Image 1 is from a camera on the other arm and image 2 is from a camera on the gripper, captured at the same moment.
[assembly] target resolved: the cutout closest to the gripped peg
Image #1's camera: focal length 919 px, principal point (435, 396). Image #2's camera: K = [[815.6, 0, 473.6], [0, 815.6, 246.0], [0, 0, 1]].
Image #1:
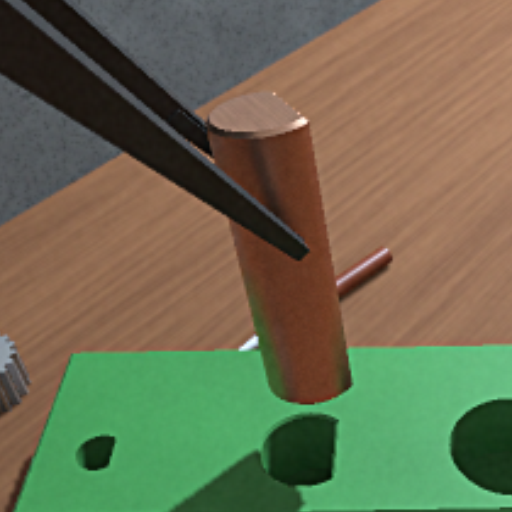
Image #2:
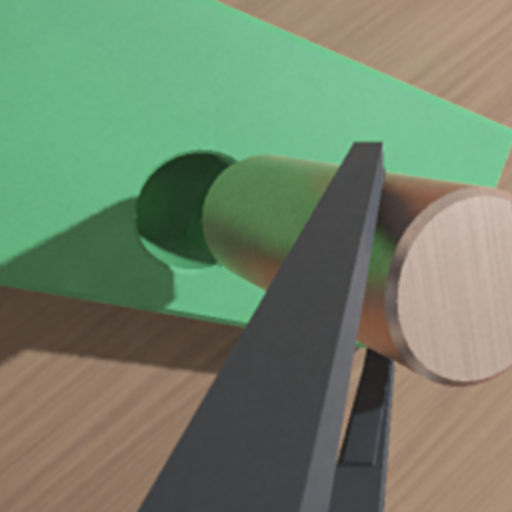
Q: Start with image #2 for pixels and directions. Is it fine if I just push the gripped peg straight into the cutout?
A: Not yet. Swing the gripped peg's tail end 8.2° toward the bottom of the picture, pivoting on its tip. Roll it 28.6° clockwise, as seen from its tail end. Shift the gripped peg 7.1 mm left and 4.3 mm toward the bottom of the picture. Then slide it straight in.
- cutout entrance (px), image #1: (306, 448)
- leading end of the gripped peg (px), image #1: (314, 377)
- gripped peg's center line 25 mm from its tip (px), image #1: (300, 309)
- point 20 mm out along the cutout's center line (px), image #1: (299, 406)
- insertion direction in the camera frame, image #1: [0.01, 0.69, 0.73]
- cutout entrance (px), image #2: (199, 213)
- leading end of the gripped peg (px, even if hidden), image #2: (264, 217)
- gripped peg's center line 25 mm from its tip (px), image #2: (309, 232)
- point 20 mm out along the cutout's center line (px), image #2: (227, 235)
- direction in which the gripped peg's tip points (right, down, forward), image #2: [-0.56, -0.14, 0.82]
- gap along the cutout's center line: 25.2 mm
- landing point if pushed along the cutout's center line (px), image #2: (226, 191)
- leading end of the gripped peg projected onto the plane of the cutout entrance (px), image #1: (322, 432)
